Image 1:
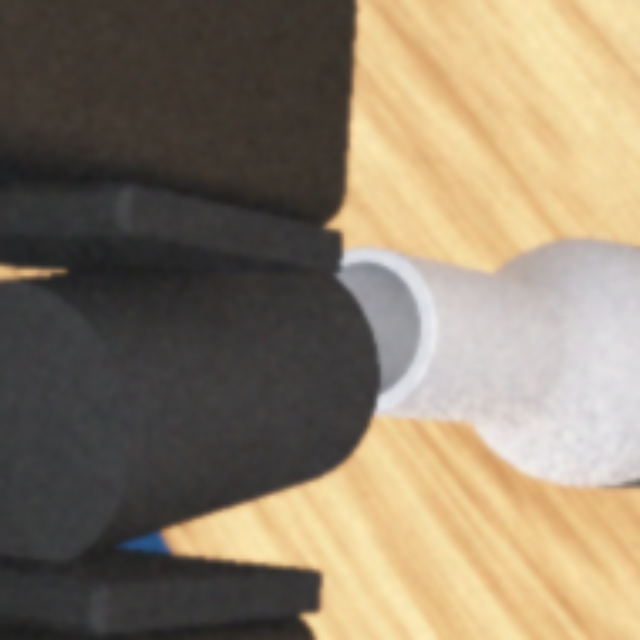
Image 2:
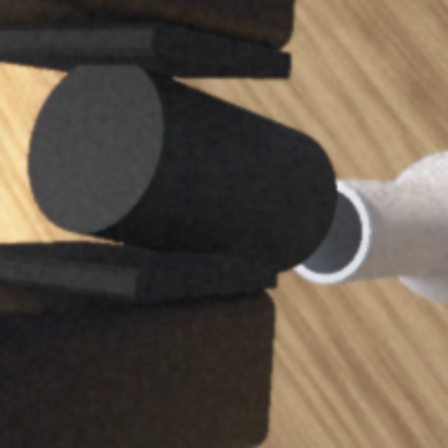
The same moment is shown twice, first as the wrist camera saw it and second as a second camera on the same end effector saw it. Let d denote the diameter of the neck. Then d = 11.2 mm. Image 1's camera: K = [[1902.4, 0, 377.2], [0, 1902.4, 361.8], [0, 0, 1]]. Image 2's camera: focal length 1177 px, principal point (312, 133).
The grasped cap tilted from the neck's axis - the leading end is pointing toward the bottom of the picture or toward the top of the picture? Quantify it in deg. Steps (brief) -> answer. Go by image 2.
Leading end at (275, 201)
20 mm back along its center line: (141, 159)
If it were straight, that would be at (147, 198)
The difference has a component of 39.9 px toward the top of the picture
At about 11.83 px/mm, that's 39.9 / 11.83 = 3.4 mm
Its tail end leans asin(3.4 / 20) = 10° that way, so its leading end points toward the bottom of the picture
=> Down, 10°
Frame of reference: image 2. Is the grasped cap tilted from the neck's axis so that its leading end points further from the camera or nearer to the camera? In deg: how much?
Nearer, 2°
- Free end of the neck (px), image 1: (360, 330)
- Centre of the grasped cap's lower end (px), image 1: (277, 368)
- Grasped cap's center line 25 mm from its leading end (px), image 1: (23, 423)
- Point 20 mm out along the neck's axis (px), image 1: (179, 304)
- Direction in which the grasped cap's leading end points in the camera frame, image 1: [0.47, -0.11, 0.88]
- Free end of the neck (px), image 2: (324, 231)
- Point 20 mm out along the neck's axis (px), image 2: (213, 233)
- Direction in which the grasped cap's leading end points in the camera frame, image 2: [0.54, 0.22, 0.81]
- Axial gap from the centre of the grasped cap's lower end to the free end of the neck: 9.7 mm
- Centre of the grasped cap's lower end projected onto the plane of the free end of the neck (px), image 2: (325, 202)
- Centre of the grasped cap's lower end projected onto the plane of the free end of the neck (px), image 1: (359, 376)
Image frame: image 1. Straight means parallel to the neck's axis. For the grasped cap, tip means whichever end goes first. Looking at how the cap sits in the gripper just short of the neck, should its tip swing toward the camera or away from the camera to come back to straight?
Its tip should swing 4° toward the camera.
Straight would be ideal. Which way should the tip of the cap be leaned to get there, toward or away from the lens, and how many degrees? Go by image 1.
Toward the lens, 4°
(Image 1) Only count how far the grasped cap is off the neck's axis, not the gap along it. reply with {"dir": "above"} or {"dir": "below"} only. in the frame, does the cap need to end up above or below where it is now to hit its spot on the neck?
{"dir": "above"}
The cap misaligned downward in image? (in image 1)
Yes
